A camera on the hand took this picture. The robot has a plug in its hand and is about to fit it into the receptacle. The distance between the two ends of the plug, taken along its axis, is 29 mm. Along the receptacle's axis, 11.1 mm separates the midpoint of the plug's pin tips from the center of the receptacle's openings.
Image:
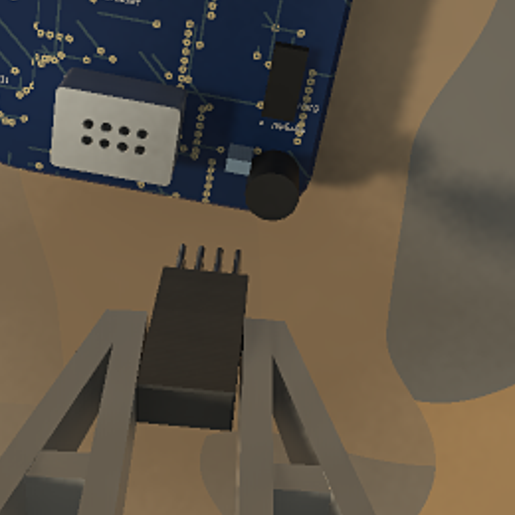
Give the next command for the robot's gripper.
Tilt the plug's back end 5 degrees toward the viewer, pivoting on its tip. Turn it 5 degrees clockwise, as seen from its back end. Move the plug 17.4 mm to the left and 7.8 mm toward the viewer. Then guide it straight in.
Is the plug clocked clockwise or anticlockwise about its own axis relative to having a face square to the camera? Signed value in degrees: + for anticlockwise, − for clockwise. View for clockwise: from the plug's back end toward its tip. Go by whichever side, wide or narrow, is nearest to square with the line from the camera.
5
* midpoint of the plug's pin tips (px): (210, 257)
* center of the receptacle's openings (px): (114, 137)
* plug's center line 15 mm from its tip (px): (198, 327)
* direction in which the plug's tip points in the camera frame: [0.03, -0.55, 0.83]
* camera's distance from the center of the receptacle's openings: 14.4 cm
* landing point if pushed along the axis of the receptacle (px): (217, 218)
